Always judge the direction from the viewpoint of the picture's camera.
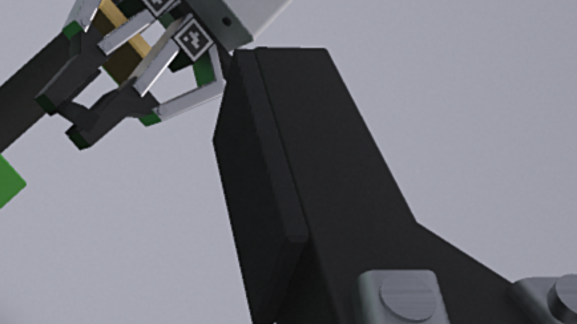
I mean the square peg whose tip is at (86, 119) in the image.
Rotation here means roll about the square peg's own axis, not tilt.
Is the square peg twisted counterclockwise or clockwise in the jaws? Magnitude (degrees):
16° counterclockwise
